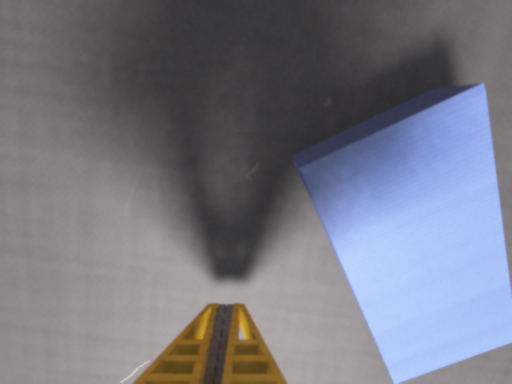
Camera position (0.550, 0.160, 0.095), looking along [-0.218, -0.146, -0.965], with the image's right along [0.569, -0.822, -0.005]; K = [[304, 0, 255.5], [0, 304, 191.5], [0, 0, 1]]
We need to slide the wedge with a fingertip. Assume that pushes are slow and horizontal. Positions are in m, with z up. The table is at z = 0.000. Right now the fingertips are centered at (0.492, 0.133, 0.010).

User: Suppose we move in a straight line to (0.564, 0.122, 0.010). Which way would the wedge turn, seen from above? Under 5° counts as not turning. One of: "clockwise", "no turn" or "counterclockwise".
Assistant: clockwise

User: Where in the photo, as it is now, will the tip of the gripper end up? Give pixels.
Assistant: (401, 146)

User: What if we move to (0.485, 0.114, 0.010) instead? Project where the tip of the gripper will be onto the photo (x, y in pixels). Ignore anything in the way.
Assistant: (261, 355)
